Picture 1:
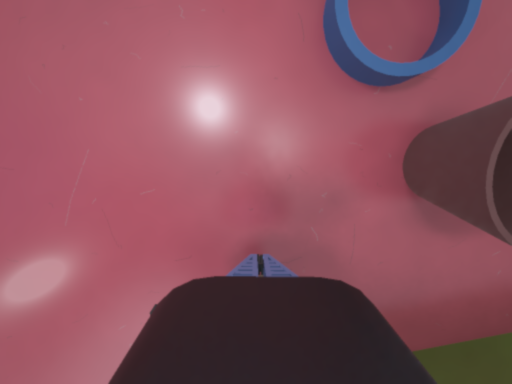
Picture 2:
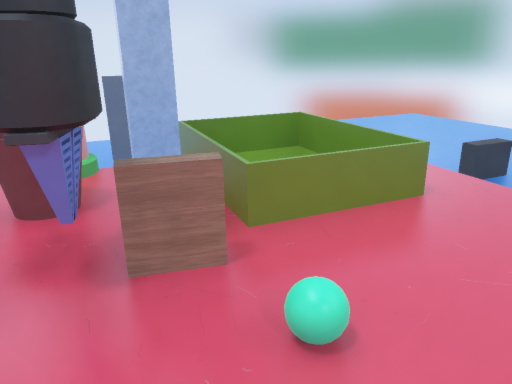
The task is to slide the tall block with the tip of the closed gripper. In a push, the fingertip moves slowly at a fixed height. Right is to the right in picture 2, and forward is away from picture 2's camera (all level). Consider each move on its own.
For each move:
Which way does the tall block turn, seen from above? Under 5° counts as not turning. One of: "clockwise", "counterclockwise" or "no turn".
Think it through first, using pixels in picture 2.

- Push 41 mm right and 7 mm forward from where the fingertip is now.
Center of mass: (174, 214)
Path: (69, 220) to (133, 215)
The line of the push goes through the center of mass.
That leaves almost no lever to turn it.
Answer: no turn

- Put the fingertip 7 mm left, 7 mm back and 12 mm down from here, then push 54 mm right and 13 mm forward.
Center of mass: (174, 214)
Path: (56, 241) to (142, 231)
The line of the push goes through the center of mass.
That leaves almost no lever to turn it.
Answer: no turn
